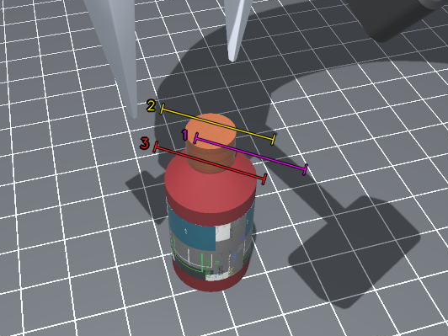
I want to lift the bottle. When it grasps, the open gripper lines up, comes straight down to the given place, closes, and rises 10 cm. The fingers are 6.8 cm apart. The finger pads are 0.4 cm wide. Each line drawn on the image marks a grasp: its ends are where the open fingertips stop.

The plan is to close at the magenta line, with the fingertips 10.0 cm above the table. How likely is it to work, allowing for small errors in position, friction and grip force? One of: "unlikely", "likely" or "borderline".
unlikely
